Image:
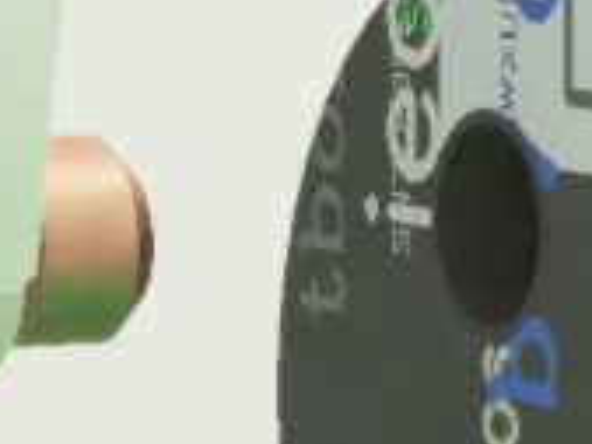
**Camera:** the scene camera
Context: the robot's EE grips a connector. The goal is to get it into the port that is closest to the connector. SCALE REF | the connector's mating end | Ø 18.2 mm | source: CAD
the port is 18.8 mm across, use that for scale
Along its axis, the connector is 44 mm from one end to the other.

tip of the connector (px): (122, 237)
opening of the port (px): (488, 225)
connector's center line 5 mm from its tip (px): (68, 239)
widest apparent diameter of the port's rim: 205 px
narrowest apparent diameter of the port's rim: 102 px
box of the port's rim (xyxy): [438, 122, 539, 327]
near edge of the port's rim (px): (539, 223)

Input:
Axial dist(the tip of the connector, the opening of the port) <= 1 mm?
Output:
no
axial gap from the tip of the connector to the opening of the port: 36.6 mm
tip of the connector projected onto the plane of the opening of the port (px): (488, 224)
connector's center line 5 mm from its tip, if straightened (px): (68, 239)
